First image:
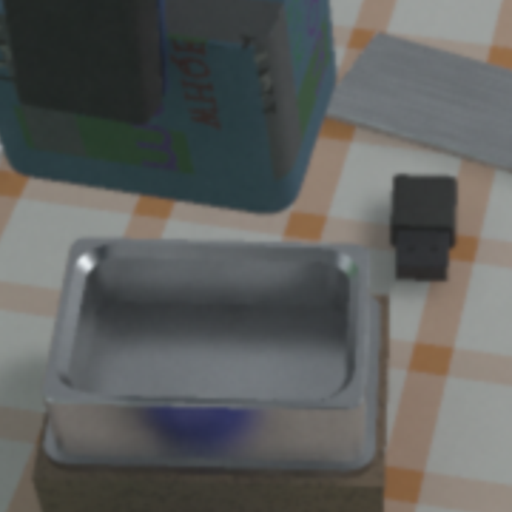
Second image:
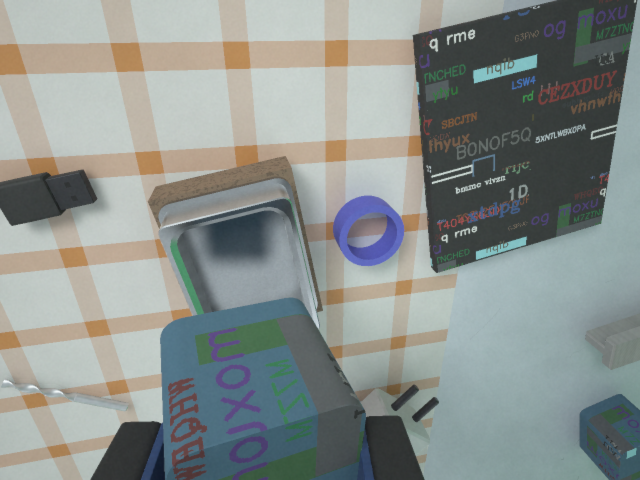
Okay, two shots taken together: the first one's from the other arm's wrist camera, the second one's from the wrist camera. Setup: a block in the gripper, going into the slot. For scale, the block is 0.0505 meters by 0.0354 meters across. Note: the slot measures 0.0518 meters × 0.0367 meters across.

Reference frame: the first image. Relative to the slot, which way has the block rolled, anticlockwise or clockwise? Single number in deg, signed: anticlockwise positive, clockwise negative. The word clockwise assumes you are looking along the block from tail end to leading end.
-12
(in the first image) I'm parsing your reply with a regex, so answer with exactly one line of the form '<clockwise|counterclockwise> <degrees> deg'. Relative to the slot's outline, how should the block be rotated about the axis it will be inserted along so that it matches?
counterclockwise 12 deg
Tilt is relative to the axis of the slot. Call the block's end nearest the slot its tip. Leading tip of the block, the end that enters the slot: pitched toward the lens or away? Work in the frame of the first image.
Away
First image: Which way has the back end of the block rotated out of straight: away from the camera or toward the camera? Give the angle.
Toward the camera, 8°
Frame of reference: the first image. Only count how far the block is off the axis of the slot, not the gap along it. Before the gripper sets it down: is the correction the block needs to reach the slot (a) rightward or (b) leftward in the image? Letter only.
a
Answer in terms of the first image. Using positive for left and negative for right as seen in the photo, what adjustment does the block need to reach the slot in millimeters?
-2 mm
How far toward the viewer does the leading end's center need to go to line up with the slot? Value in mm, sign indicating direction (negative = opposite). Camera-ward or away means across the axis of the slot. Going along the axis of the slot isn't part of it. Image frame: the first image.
5
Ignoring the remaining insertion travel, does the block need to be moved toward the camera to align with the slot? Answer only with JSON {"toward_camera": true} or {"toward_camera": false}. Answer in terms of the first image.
{"toward_camera": true}
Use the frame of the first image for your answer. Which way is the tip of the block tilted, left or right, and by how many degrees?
Right, 4 degrees
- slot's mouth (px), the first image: [211, 318]
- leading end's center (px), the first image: [173, 115]
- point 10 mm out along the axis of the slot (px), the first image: [206, 278]
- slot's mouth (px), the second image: [247, 285]
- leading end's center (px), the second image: [241, 383]
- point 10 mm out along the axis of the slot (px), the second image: [249, 302]
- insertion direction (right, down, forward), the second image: [-0.21, -0.44, 0.88]
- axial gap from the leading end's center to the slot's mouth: 42 mm
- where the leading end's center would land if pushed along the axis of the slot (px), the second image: [238, 295]
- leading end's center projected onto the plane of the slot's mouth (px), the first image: [197, 302]
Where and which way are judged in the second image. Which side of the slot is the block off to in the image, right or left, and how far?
Left, 4 mm
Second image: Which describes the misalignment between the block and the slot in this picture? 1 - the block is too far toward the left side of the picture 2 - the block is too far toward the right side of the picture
1
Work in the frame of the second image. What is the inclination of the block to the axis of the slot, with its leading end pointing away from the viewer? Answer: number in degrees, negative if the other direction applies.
-1
